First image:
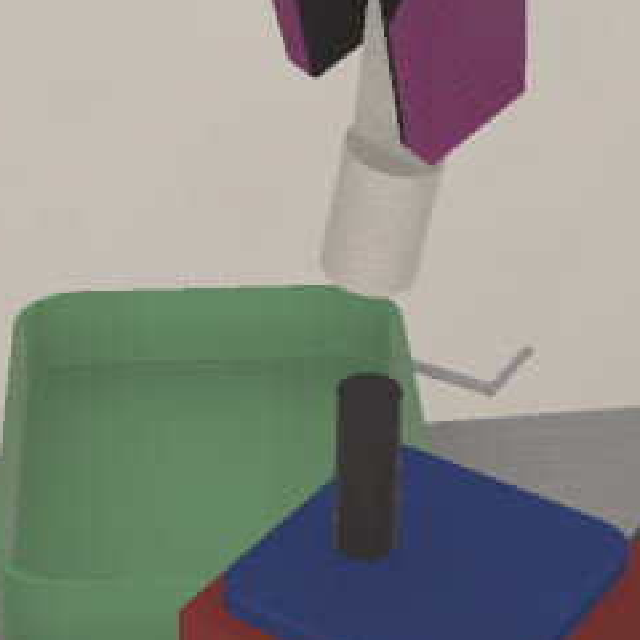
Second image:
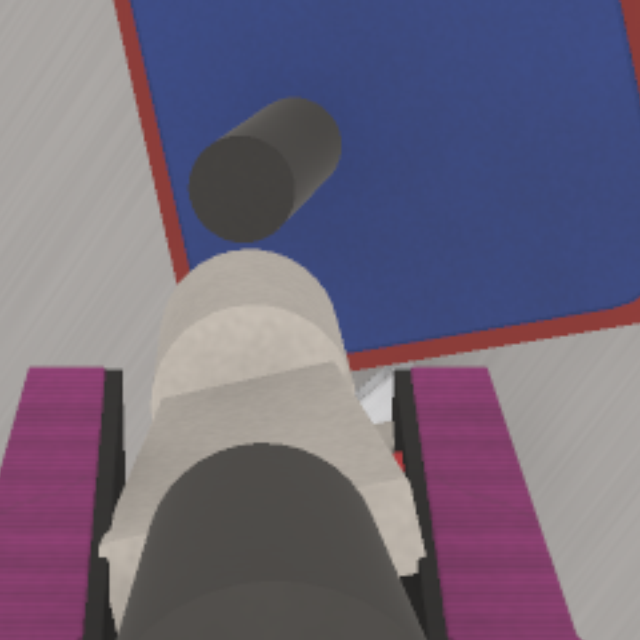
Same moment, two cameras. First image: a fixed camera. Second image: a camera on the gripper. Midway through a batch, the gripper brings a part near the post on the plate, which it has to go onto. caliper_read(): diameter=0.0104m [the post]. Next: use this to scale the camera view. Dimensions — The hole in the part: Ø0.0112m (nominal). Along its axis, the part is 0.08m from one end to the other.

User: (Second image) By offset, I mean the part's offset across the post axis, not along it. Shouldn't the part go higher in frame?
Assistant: Yes
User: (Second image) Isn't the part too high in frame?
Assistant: No
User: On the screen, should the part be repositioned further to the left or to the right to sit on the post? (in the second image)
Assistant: It should be repositioned further to the left.
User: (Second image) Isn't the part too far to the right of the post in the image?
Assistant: Yes
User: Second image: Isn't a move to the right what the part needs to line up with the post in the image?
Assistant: No
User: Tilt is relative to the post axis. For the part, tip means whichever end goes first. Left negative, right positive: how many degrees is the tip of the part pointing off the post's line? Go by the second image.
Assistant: -12°
